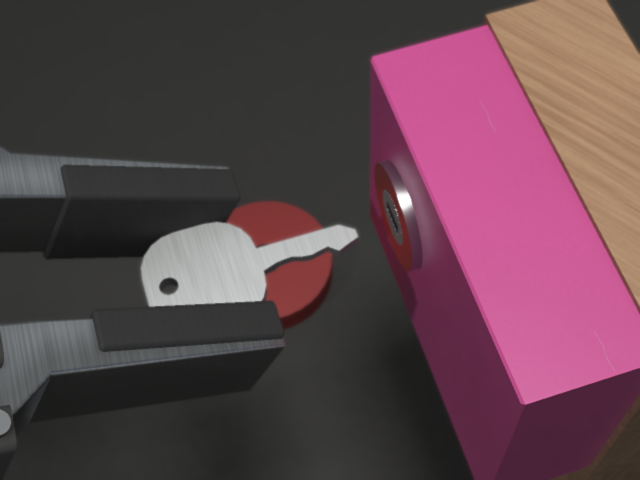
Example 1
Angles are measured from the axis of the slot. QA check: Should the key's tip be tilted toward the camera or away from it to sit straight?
The tip should be tilted 2.5° toward the camera.
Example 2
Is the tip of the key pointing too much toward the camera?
No
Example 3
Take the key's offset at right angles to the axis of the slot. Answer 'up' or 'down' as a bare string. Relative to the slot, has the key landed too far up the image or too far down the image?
down
